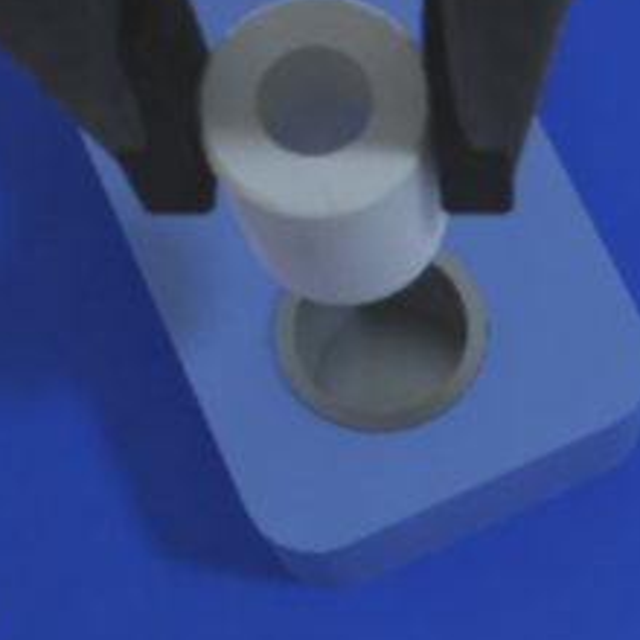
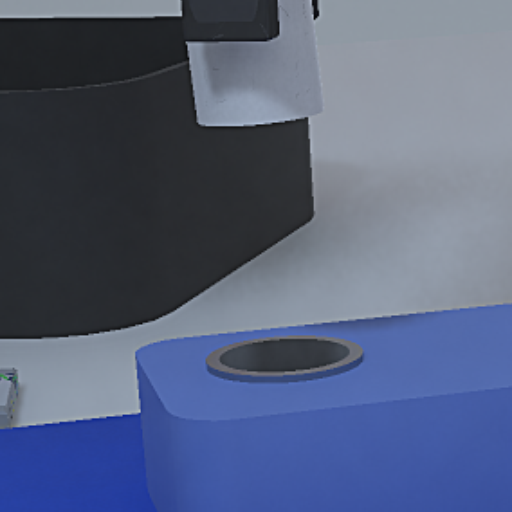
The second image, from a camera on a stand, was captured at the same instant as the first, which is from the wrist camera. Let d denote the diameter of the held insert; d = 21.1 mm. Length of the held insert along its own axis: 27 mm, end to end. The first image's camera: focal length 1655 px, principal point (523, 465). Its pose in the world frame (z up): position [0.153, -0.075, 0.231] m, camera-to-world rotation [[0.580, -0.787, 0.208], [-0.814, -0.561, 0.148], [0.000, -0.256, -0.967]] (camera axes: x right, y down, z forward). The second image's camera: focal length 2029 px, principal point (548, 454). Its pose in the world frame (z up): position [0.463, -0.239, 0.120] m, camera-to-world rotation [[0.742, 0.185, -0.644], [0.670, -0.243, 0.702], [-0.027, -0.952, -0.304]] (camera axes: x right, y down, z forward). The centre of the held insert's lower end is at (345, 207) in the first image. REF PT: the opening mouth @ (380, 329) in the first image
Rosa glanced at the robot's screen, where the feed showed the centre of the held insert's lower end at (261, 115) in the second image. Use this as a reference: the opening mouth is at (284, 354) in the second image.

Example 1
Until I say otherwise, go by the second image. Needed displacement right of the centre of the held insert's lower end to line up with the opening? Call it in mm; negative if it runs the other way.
1.2

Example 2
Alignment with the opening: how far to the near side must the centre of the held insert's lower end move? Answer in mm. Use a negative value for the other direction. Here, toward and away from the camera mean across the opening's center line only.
0.5

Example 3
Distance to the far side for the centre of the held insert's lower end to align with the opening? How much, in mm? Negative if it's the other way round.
-0.5

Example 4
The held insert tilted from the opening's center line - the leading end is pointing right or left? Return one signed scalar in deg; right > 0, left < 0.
3

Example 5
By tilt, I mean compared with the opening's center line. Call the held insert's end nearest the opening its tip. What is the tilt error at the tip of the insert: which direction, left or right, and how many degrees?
Right, 3°

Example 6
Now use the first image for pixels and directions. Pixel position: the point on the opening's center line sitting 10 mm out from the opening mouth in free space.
(373, 301)

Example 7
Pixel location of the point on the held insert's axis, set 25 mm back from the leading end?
(316, 108)

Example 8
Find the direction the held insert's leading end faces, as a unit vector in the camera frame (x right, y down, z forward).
[0.00, 0.20, 0.98]

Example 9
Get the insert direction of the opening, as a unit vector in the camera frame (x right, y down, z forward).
[0.00, 0.26, 0.97]

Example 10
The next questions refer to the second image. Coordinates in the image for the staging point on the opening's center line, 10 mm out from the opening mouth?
(280, 298)

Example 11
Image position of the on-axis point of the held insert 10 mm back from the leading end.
(253, 55)

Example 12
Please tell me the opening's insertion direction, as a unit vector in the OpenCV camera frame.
[0.03, 0.95, 0.30]

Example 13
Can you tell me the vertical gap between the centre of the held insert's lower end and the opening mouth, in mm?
41.2 mm

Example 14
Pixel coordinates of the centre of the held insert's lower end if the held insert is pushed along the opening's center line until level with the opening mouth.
(277, 354)

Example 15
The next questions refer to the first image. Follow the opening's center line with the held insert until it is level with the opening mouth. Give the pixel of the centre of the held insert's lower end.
(379, 338)

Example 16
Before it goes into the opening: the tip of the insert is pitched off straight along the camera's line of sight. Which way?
Away from the lens

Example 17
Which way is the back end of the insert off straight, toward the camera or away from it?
Toward the camera, by 3°.
